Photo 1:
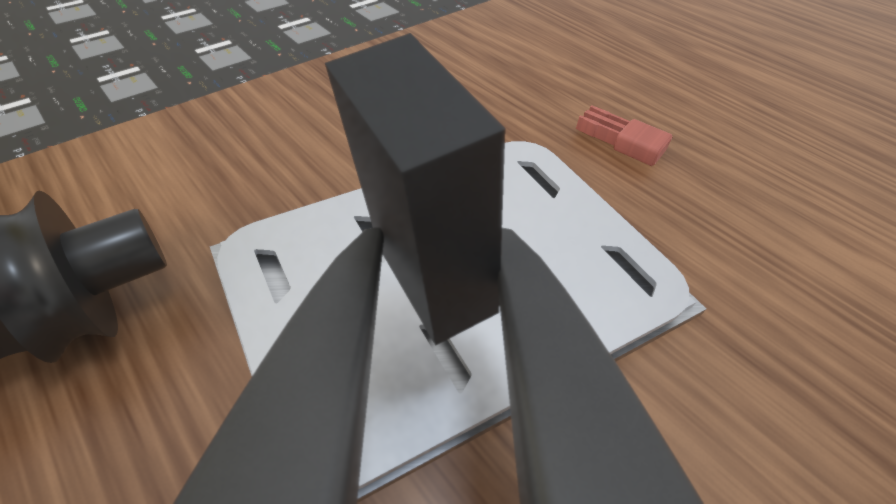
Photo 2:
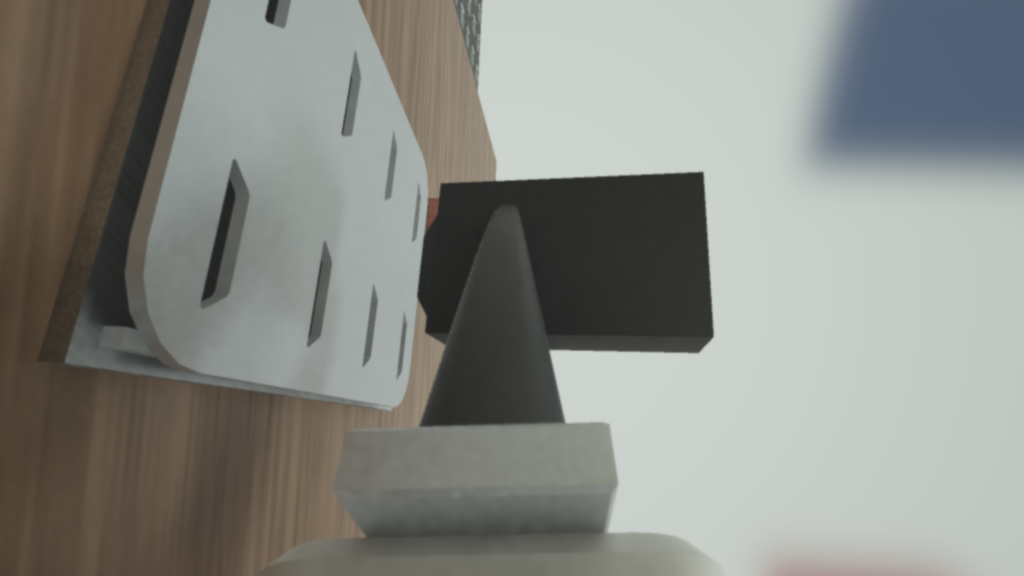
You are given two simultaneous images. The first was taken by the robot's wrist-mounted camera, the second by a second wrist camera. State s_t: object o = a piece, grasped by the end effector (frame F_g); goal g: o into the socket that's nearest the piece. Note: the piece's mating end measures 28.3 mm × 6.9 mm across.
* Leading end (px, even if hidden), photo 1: x=437, y=289
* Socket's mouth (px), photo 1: x=447, y=353
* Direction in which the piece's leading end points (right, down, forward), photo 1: [0.08, 0.60, 0.80]
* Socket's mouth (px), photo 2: x=321, y=295
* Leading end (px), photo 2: x=422, y=268
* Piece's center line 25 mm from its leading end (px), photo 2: x=516, y=267
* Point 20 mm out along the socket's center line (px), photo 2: x=396, y=298
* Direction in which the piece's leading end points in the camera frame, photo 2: [-0.98, 0.00, 0.19]
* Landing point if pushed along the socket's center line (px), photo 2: x=325, y=264
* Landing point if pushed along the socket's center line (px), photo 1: x=434, y=335

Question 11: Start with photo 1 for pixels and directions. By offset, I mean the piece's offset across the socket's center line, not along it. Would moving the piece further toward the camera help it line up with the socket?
Yes

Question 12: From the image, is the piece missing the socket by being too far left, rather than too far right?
Yes

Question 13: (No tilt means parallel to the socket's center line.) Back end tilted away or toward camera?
toward

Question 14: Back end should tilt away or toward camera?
away

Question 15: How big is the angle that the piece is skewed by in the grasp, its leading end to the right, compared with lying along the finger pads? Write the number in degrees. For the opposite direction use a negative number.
+4.7

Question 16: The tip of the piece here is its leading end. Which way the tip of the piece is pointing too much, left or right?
It points too much to the right.

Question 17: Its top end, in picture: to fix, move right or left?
right

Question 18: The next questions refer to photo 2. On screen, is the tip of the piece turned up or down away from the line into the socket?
down
